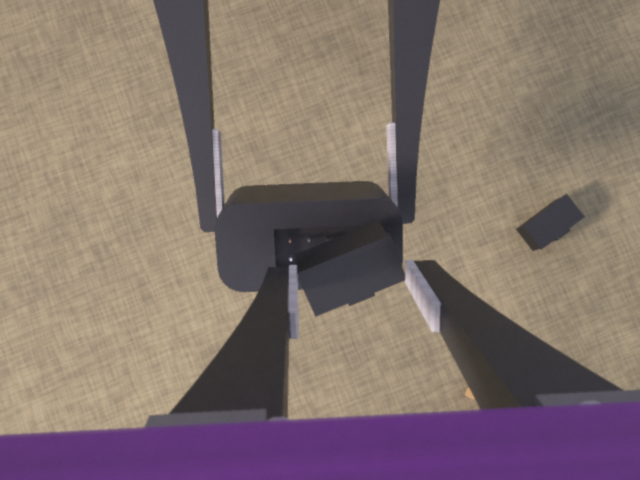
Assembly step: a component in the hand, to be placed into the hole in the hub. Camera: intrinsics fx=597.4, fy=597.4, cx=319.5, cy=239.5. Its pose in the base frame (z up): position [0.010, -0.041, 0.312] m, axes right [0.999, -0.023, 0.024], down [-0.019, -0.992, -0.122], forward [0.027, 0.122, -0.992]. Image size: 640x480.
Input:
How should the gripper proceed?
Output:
Swing the component's back end 3.0 degrees left and 7.7 degrees towards the camera, pivoting on its leading end. Turn it 19.8 degrees clockwise, as seen from its back end. Move the component 7.4 mm left and 1.8 mm towards the camera. Then guide it straight in.
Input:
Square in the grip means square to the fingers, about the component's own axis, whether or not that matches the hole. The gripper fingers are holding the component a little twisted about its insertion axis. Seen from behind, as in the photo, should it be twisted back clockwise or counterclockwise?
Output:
Clockwise
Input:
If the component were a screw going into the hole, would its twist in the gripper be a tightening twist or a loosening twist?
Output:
It would be a loosening twist of 19.6 degrees.
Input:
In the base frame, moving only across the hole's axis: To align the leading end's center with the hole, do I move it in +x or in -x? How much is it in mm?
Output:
-x, 7.6 mm
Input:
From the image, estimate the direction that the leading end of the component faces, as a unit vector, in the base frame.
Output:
[-0.09, 0.48, -0.88]
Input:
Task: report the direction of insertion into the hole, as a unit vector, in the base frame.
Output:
[-0.01, 0.37, -0.93]
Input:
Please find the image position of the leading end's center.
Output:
(344, 257)
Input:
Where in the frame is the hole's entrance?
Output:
(318, 250)
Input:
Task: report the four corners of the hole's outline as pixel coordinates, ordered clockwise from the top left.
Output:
(273, 229), (362, 225), (362, 271), (276, 275)
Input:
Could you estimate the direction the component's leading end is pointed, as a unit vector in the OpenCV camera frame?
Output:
[-0.12, -0.36, 0.92]
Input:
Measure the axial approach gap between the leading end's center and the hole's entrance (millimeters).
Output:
7.1 mm
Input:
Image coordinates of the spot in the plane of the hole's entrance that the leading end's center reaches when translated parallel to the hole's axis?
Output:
(342, 251)
